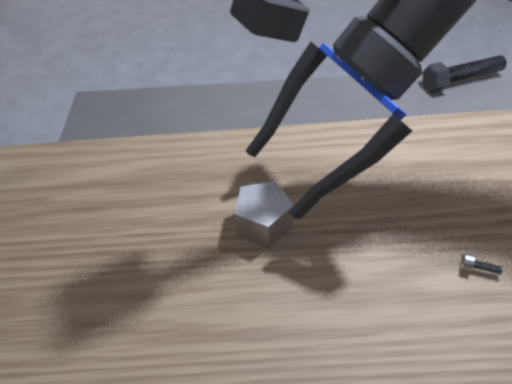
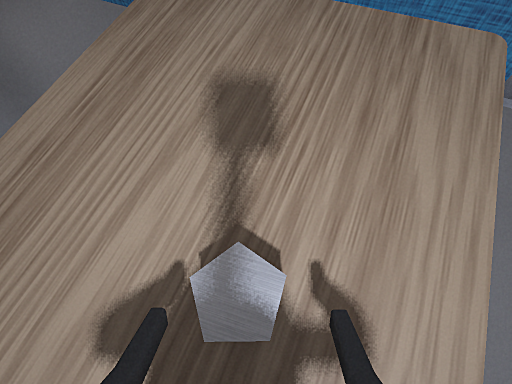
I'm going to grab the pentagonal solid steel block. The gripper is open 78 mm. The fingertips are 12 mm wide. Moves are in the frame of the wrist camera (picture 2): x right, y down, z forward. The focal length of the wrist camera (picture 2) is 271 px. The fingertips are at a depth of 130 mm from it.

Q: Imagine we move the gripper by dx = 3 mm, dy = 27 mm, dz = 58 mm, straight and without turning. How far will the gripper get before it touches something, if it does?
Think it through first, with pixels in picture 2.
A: Path of the gripper's tip: (247, 318) to (254, 318)
Height above the table: 48 mm to -17 mm
After 44 mm, a finger hits the table at (324, 326).
Answer: About 44 mm

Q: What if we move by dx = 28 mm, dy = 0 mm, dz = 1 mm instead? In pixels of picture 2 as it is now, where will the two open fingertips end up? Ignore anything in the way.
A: (225, 316) and (388, 318)

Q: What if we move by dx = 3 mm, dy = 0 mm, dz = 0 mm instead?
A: (172, 317) and (335, 318)

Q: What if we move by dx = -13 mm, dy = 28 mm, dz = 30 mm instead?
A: (161, 341) and (294, 343)

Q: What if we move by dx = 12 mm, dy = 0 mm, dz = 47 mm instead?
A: (208, 284) and (328, 284)
